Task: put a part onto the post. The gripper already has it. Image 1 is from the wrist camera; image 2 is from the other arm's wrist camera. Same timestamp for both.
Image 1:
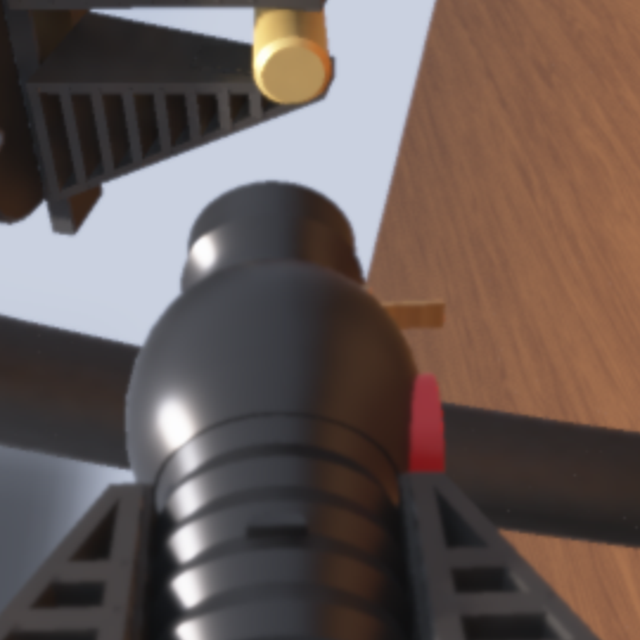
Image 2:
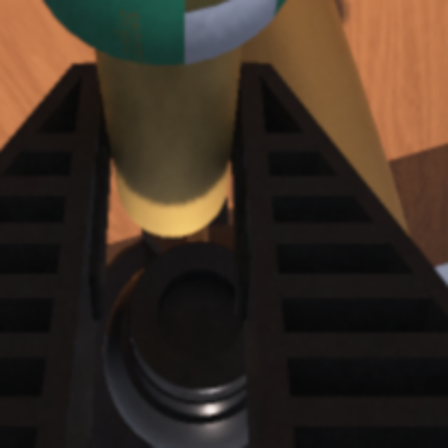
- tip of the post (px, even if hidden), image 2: [172, 183]
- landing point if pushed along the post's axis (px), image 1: [267, 55]
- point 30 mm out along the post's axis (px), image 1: [298, 171]
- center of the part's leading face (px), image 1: [271, 248]
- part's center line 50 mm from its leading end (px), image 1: [278, 537]
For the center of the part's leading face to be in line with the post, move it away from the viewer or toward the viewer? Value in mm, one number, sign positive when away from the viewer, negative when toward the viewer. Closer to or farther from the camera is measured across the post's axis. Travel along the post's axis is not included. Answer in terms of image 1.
4
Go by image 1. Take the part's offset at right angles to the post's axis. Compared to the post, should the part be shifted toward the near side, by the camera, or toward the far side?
Toward the far side, 4 mm.
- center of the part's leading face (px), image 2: [200, 313]
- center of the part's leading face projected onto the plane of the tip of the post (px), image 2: [205, 218]
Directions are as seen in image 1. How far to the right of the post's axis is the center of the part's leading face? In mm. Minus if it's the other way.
-4
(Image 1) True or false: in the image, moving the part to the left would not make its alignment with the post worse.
False
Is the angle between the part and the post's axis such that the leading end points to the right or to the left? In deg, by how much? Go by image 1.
0 degrees
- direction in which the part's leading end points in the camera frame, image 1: [-0.02, -0.63, 0.78]
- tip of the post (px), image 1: [292, 74]
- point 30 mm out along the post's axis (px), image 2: [174, 247]
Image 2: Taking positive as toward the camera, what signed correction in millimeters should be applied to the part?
-4 mm
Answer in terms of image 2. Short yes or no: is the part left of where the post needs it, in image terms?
No
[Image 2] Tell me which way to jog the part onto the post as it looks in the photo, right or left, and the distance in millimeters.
Left, 4 millimeters
